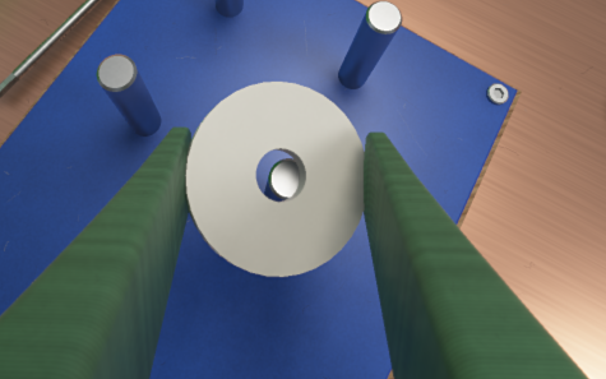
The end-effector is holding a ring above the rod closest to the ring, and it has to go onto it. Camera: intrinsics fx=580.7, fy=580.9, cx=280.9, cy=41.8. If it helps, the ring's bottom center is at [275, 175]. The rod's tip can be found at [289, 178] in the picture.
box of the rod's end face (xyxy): [271, 160, 307, 196]
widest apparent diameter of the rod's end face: 36 px
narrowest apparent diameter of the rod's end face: 35 px
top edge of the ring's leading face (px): [278, 85]
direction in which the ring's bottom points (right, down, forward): [-0.29, 0.26, 0.92]

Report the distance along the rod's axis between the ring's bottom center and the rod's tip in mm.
Unclear when looking along the axis: roughly 0 to 11 mm. A side view would help.
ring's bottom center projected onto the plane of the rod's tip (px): [273, 181]

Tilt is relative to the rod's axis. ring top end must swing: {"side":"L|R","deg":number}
{"side":"L","deg":13}

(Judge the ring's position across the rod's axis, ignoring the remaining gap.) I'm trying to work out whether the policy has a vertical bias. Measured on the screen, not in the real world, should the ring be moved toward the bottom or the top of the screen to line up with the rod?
Top

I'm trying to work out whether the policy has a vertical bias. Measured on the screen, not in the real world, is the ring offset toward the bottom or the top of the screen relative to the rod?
Bottom

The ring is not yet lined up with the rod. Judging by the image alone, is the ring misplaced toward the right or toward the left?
Toward the left

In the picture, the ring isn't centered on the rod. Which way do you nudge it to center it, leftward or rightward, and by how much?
Rightward, 3 mm

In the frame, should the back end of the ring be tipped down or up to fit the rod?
up

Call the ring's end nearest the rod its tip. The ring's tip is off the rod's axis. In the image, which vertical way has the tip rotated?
Up
